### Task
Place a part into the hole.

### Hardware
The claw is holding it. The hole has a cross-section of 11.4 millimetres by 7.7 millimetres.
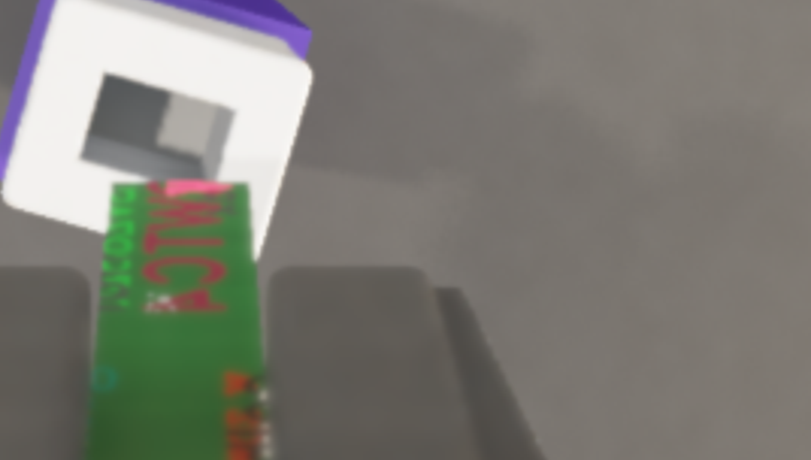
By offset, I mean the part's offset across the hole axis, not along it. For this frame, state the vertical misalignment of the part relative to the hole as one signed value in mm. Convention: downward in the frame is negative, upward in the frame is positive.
-3 mm
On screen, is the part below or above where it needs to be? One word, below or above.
below
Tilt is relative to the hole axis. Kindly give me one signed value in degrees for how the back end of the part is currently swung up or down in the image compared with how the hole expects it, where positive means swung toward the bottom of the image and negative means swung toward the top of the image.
+13°
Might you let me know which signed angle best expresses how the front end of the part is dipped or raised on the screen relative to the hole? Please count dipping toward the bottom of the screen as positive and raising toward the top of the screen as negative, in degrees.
-13°
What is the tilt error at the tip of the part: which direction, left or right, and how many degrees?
Right, 3°
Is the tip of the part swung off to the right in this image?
Yes.
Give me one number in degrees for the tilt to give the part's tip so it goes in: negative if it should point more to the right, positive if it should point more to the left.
+3°
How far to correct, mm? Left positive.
1 mm
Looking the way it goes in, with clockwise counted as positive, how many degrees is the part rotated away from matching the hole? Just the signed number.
-17
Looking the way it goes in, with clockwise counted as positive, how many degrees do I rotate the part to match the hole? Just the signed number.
+17
